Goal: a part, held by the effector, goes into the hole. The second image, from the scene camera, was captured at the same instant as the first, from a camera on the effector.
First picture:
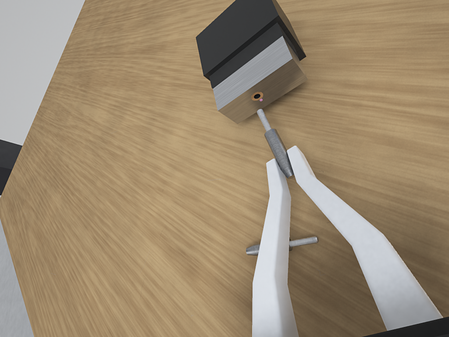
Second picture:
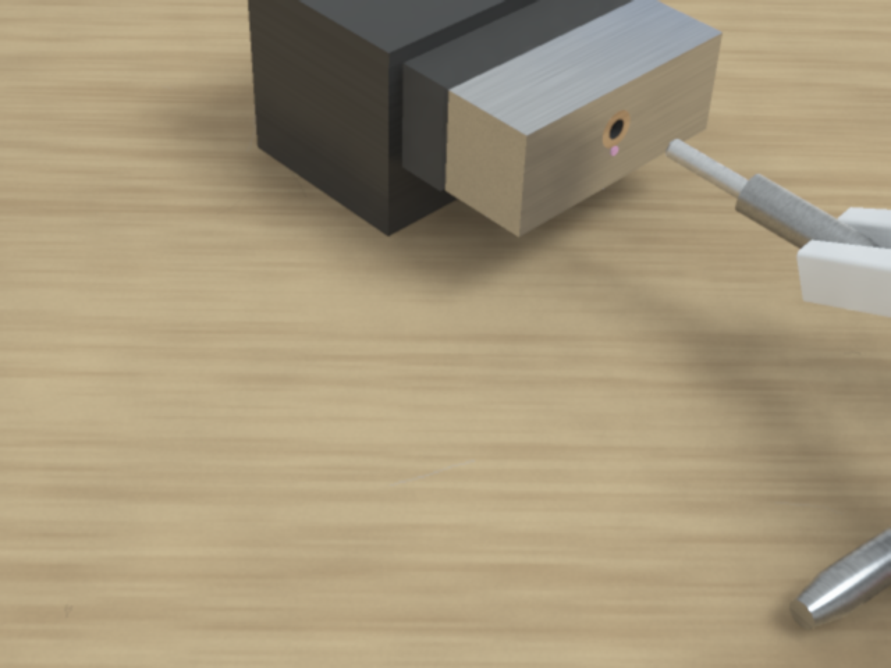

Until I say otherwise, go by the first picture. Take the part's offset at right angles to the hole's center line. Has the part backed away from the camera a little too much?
No

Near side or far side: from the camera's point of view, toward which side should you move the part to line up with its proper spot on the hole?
Far side

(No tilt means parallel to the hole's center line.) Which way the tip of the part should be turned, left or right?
It should be turned to the right.

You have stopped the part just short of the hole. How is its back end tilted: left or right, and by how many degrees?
Right, 7°

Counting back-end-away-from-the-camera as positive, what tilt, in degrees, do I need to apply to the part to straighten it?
-4 degrees

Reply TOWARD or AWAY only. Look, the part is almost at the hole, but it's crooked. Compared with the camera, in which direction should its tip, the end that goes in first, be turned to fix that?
AWAY

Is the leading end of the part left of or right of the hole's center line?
Left

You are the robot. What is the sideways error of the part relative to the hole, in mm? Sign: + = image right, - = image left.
-1.4 mm

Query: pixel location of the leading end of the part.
[259, 110]

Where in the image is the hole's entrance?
[257, 96]

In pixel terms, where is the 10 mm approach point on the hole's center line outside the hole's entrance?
[260, 107]

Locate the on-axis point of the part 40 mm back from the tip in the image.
[285, 163]

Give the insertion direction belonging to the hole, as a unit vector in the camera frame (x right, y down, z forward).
[-0.18, -0.87, 0.46]

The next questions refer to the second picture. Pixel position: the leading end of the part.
[670, 146]

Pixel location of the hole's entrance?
[616, 129]

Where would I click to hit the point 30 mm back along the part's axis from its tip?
[802, 224]

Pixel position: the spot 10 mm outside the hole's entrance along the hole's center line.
[654, 150]

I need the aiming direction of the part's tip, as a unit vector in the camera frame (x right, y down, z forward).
[-0.74, -0.53, 0.41]

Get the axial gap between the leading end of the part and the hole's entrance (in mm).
13.7 mm

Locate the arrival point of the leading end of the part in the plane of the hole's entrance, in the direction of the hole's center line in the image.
[616, 117]

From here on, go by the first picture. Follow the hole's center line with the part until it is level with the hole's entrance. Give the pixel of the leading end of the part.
[254, 94]

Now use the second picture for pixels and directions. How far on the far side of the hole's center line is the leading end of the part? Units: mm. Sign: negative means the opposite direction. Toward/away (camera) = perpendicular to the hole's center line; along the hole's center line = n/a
-2.1

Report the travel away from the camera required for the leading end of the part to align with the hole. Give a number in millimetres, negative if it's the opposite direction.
2.1
